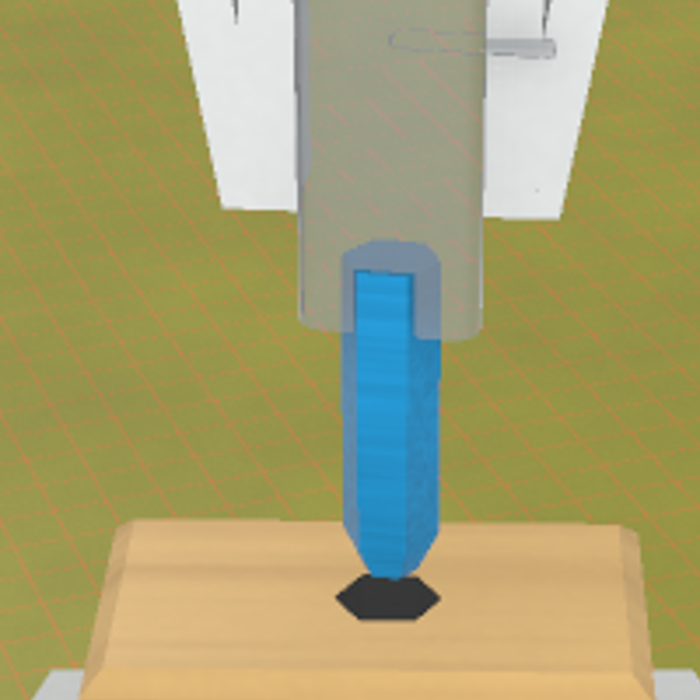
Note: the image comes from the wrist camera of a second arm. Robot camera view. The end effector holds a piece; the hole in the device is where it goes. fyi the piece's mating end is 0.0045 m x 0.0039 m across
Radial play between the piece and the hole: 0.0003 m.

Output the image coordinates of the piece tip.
[390, 566]
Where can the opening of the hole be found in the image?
[388, 597]
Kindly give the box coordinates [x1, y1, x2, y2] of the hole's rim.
[336, 574, 439, 621]
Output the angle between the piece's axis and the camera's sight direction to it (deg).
61
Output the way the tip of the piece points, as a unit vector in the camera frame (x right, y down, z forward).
[0.00, 0.84, 0.54]
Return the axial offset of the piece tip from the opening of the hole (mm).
2
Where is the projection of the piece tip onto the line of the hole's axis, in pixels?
[388, 551]
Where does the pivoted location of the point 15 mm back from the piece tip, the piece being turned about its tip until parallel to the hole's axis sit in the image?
[390, 264]
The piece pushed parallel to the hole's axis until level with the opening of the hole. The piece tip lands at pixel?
[390, 613]
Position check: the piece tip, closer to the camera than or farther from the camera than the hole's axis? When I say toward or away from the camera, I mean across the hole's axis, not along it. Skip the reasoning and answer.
closer
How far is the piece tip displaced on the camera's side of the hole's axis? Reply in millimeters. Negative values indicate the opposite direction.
1
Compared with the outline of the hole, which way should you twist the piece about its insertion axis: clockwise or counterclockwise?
Twist it counterclockwise.
